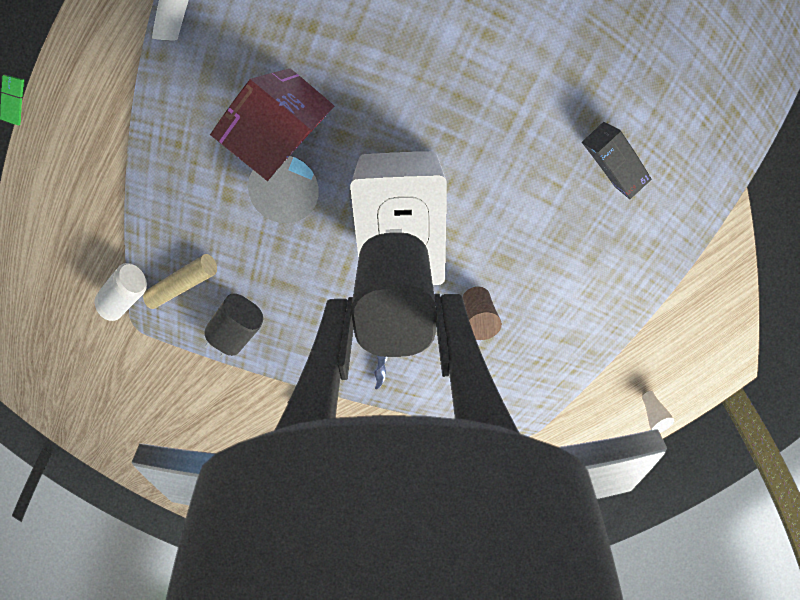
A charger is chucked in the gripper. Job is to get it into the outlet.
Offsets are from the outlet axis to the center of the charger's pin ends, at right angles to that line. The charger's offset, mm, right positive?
-4 mm
